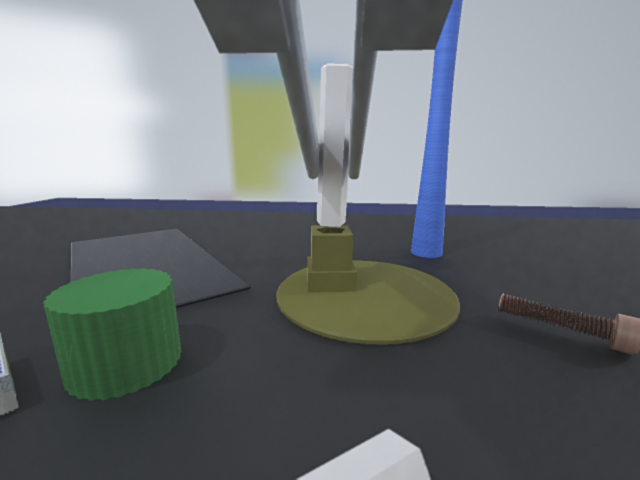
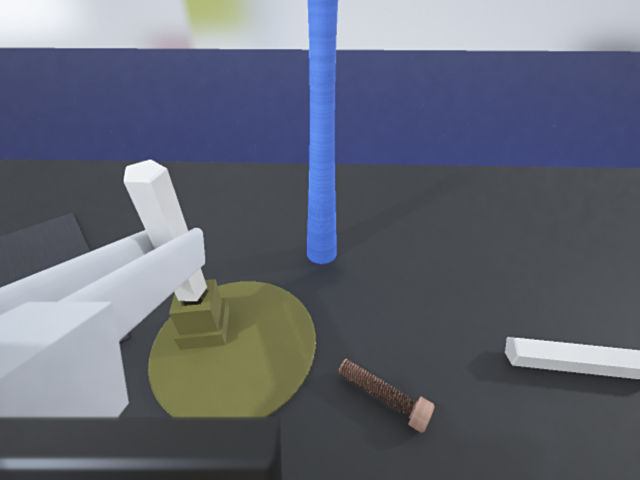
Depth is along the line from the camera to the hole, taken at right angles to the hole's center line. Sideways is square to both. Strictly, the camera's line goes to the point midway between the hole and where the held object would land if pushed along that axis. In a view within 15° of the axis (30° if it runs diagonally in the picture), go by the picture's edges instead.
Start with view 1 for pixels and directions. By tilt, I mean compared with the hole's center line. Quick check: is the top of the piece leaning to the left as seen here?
No.
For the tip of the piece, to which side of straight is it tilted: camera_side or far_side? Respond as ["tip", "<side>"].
["tip", "far_side"]
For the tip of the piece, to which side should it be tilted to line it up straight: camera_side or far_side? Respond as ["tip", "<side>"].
["tip", "camera_side"]
